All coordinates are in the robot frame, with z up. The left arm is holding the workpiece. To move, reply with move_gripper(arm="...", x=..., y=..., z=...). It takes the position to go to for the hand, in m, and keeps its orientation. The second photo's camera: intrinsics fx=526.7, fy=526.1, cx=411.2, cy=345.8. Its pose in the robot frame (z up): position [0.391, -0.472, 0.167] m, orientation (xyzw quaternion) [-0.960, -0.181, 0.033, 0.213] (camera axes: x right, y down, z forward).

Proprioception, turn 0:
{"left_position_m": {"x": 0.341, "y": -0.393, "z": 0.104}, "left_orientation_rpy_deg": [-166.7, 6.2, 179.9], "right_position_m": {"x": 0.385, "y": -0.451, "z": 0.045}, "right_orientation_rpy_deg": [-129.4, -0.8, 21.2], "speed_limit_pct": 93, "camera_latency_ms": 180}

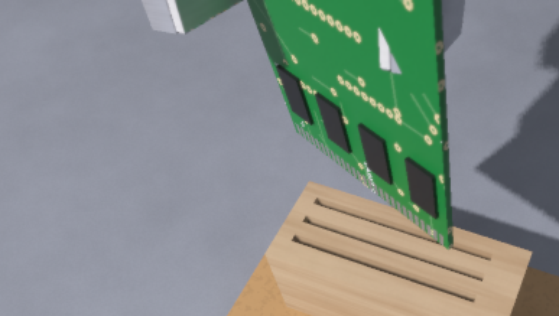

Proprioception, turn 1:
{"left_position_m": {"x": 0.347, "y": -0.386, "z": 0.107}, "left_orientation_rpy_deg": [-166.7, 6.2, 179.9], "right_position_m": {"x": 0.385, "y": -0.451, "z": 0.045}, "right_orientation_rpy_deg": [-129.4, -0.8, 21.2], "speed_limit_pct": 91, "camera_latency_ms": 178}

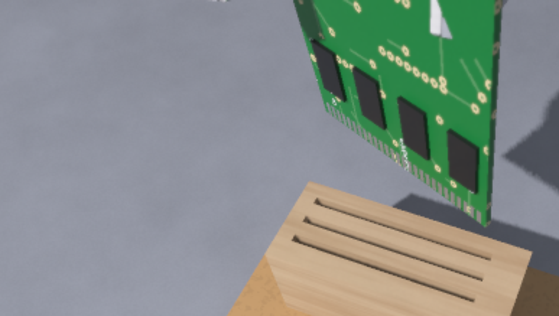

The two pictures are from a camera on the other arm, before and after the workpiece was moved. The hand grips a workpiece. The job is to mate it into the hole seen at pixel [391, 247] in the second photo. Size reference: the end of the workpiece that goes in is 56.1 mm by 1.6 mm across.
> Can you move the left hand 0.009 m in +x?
move_gripper(arm="left", x=0.356, y=-0.386, z=0.107)
